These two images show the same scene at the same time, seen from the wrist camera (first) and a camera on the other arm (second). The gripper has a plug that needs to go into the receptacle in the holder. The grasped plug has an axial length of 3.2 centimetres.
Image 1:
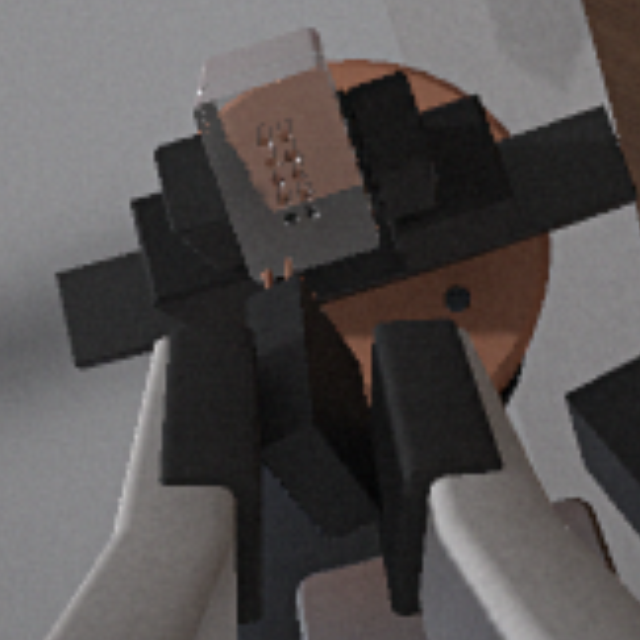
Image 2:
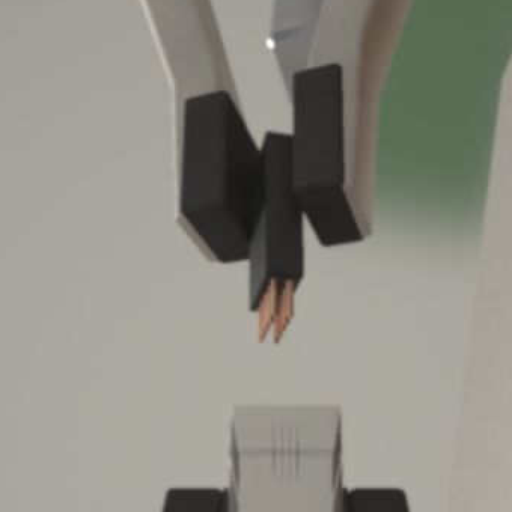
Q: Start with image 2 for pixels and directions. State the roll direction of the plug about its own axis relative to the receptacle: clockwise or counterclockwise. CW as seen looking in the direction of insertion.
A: counterclockwise

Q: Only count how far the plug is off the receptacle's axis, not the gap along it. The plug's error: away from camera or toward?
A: Toward the camera.

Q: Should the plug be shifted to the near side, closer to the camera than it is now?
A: No

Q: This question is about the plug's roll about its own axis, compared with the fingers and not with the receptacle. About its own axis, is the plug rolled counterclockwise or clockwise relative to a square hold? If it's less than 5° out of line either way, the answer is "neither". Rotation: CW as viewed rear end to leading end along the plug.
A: counterclockwise

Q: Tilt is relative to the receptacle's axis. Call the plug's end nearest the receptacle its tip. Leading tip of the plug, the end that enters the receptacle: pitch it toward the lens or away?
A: Toward the lens

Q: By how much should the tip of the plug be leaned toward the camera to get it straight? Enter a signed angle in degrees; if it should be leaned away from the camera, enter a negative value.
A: 6°

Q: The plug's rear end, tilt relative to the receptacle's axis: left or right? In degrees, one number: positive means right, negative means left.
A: 0

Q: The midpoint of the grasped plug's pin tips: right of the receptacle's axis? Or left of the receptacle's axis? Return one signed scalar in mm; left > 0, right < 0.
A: +2
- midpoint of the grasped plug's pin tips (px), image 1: [301, 301]
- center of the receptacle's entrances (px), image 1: [288, 178]
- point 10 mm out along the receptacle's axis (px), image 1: [290, 208]
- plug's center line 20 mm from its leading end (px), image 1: [313, 408]
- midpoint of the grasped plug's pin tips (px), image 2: [275, 329]
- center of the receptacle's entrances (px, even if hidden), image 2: [285, 435]
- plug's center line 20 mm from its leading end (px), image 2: [275, 219]
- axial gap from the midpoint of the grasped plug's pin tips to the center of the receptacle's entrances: 14 mm
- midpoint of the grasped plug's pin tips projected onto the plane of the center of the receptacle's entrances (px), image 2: [274, 412]
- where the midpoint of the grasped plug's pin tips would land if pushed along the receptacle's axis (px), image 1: [297, 250]
